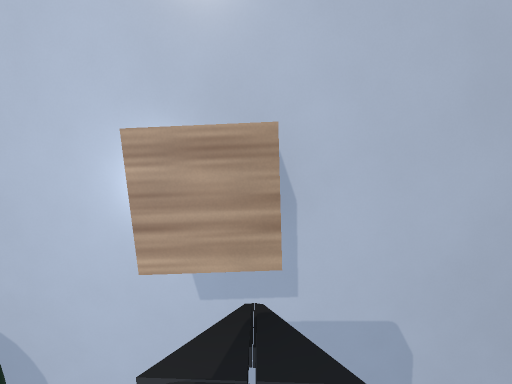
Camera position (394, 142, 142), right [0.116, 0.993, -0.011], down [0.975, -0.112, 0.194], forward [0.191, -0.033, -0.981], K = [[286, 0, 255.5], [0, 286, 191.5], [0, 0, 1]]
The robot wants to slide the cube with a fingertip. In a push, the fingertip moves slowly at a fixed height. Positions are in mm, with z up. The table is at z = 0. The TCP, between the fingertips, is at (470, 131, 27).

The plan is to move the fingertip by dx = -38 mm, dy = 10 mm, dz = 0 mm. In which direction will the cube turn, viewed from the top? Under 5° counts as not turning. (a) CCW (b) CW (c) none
a
